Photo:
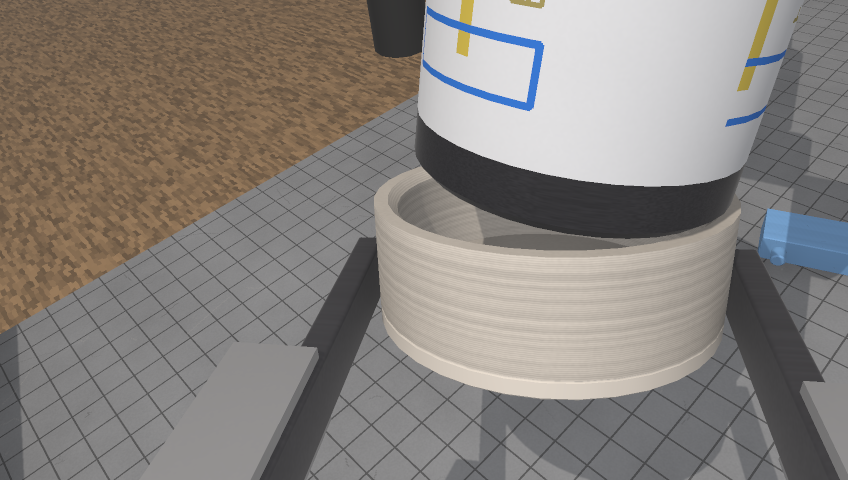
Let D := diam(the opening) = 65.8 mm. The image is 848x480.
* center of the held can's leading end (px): (566, 168)
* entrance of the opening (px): (547, 190)
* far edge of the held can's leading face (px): (568, 126)
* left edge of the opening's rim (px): (401, 187)
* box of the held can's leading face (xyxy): [424, 122, 717, 238]
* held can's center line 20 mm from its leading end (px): (586, 72)
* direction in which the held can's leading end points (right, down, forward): [-0.08, 0.87, 0.48]
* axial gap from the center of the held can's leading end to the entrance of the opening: 5.7 mm
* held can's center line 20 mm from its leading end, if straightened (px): (570, 69)
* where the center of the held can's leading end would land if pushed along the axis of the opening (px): (564, 195)
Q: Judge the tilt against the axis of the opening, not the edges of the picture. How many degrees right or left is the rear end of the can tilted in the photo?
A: 9° right.
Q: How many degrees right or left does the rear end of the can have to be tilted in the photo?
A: 9° left.
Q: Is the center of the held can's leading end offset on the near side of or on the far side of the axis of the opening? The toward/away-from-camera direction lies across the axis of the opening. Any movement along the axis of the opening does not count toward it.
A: near side
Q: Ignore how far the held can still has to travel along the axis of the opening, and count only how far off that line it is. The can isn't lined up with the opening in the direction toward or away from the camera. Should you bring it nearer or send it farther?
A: Farther
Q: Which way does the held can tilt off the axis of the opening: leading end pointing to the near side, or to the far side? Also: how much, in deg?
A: 7° to the far side
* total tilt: 11°
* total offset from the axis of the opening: 4.8 mm
